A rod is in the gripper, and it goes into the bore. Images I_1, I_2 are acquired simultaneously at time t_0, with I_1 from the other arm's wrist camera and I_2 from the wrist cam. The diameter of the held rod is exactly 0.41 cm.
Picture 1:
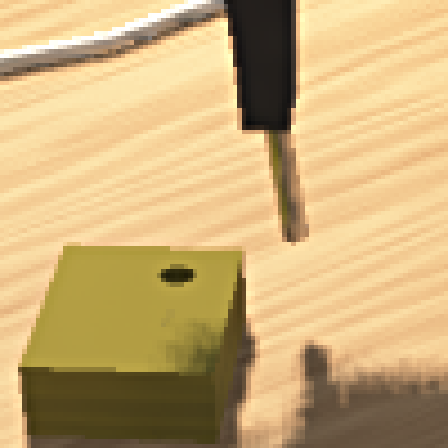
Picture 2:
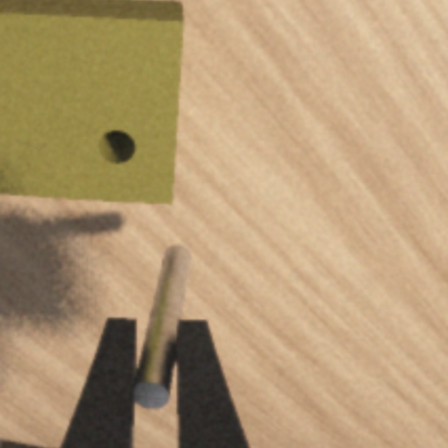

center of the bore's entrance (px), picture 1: [177, 275]
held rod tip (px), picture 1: [295, 235]
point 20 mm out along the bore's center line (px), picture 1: [169, 155]
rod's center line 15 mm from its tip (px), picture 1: [281, 152]
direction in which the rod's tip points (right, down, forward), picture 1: [0.21, 0.74, 0.64]
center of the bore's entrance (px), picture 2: [116, 147]
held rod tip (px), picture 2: [177, 256]
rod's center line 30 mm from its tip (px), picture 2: [152, 386]
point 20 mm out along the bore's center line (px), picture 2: [105, 224]
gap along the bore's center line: 2.1 mm
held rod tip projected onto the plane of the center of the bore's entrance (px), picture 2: [177, 248]
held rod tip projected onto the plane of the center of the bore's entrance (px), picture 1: [296, 247]

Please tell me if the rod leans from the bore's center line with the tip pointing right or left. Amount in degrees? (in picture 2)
right, 6.6°

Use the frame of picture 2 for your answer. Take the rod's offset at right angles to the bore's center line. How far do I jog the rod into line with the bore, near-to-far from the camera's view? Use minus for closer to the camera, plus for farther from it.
-16.8 mm

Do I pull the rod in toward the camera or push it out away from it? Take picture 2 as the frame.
Pull it in toward the camera, 16.8 mm.

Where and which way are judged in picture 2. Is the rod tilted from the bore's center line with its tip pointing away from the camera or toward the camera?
away

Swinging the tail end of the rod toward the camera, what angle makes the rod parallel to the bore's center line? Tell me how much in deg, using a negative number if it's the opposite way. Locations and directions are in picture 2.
-5.9

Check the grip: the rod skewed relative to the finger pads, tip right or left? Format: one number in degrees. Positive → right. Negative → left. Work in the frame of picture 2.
6.4

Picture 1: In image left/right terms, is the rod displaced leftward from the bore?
No

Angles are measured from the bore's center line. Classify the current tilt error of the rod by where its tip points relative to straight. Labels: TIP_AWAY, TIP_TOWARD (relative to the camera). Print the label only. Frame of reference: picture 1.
TIP_AWAY
